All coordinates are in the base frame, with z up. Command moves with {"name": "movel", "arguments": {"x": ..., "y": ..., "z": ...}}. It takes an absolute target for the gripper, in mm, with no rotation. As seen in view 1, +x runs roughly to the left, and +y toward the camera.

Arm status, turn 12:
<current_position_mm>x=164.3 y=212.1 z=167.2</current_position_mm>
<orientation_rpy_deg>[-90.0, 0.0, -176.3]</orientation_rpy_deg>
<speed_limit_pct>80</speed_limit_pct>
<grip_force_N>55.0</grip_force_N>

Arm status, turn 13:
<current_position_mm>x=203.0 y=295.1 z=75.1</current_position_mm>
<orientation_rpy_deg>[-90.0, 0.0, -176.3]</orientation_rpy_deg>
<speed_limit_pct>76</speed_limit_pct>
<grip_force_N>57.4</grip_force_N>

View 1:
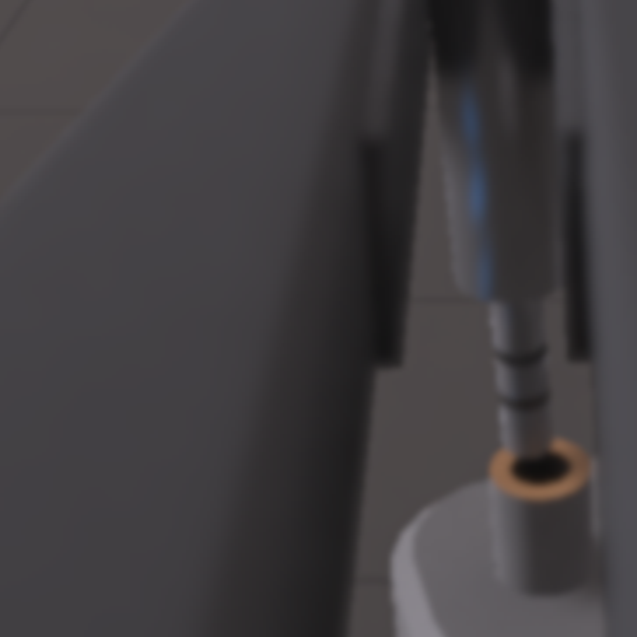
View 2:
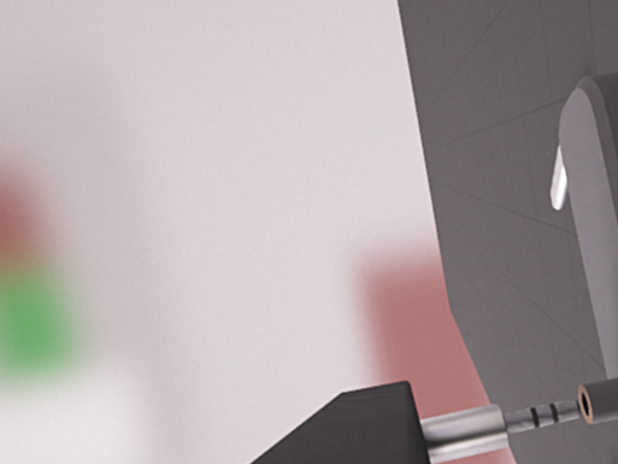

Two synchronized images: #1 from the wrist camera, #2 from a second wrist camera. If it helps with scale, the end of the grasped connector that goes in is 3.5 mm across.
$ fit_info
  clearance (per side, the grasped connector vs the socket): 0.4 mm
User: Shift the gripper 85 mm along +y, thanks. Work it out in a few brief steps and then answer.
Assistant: Now at x=203.0 y=295.1 z=75.1
Move by x=0.0 y=85.0 z=0.0
x: 203.0 + 0.0 = 203.0
y: 295.1 + 85.0 = 380.1
z: 75.1 + 0.0 = 75.1
Answer: {"name": "movel", "arguments": {"x": 203.0, "y": 380.1, "z": 75.1}}
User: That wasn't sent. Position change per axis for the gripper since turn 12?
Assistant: x=38.7 y=83.0 z=-92.1
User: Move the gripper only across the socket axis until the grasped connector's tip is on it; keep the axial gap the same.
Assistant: {"name": "movel", "arguments": {"x": 202.2, "y": 295.8, "z": 75.1}}
